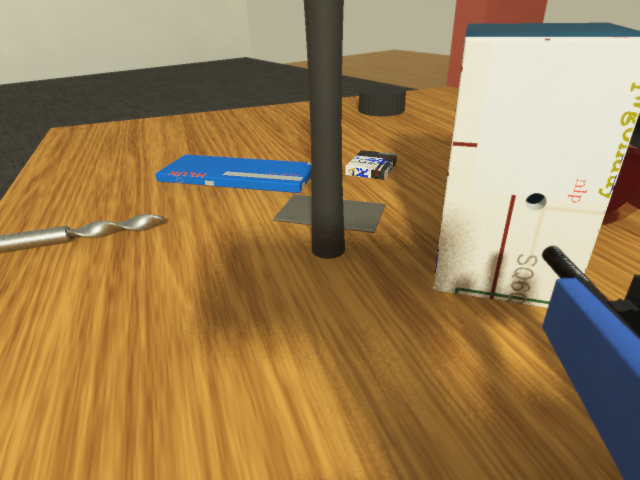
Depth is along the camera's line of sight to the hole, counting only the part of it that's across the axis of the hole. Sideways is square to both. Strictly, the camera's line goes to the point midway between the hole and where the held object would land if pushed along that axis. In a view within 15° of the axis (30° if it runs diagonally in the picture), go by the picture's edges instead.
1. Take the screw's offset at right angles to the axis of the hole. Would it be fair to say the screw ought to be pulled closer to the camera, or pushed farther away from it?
pulled

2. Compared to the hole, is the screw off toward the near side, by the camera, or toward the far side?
Toward the far side, 2 mm.

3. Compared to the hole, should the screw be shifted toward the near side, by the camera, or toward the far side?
Toward the near side, 2 mm.

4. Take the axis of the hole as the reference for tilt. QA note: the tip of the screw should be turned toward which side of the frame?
Right

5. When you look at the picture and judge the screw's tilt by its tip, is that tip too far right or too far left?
The tip is too far left.
